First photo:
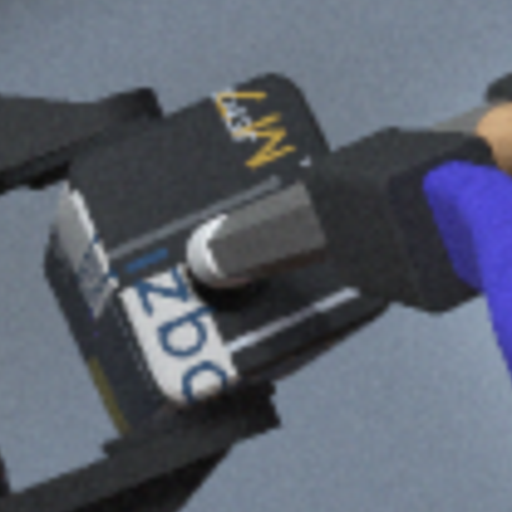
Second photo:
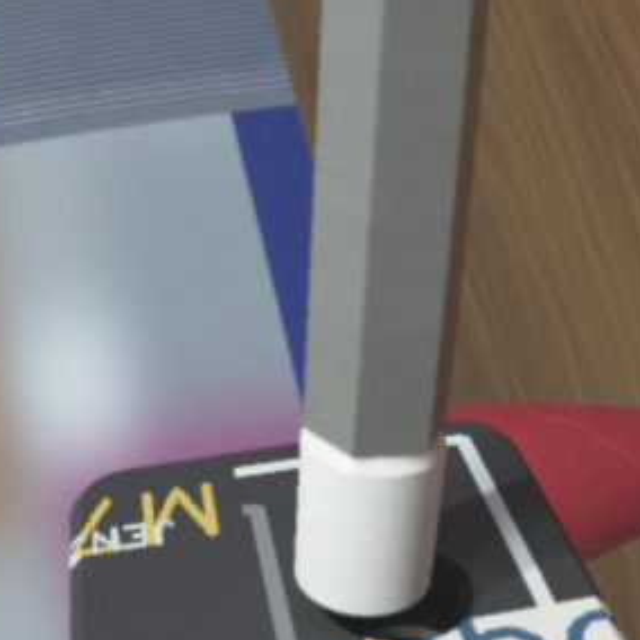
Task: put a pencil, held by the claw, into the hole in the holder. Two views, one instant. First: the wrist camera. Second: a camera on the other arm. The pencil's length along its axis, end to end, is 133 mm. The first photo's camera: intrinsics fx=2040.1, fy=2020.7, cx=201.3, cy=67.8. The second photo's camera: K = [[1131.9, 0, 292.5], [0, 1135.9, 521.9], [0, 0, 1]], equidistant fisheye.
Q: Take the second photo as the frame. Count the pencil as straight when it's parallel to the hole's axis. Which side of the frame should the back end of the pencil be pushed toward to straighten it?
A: Left
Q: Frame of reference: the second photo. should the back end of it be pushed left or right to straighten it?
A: left
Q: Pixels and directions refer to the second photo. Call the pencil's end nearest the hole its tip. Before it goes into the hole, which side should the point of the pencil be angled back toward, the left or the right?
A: It should be angled back toward the right.
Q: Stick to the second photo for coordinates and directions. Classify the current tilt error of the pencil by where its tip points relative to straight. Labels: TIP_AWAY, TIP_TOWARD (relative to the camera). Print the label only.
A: TIP_TOWARD
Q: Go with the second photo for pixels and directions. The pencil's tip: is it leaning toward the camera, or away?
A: toward
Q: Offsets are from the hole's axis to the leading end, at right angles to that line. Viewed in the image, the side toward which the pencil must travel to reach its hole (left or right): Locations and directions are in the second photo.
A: Right
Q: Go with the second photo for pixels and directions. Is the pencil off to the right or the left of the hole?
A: It's off to the left.
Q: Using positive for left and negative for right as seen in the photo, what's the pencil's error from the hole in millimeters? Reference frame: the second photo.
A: +2.9 mm
